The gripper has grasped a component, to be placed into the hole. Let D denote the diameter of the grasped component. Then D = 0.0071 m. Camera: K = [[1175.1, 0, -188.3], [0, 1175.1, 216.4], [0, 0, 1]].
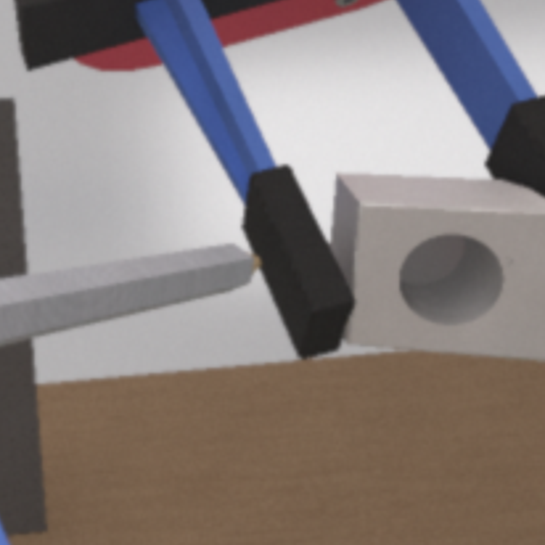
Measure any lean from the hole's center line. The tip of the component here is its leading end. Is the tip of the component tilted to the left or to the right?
The tip is tilted to the right.

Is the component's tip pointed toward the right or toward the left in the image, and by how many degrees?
Toward the right, 23.8°

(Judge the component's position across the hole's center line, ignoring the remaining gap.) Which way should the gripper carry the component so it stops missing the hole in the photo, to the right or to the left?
It should carry it to the right.

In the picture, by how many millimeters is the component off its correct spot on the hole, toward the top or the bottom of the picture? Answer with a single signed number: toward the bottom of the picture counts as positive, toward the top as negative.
-1 mm

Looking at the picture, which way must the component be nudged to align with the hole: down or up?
Down

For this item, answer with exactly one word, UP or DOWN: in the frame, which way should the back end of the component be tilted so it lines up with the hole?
DOWN

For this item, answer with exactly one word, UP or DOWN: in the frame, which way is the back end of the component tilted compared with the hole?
UP

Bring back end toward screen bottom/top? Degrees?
Toward screen bottom, 5.8°
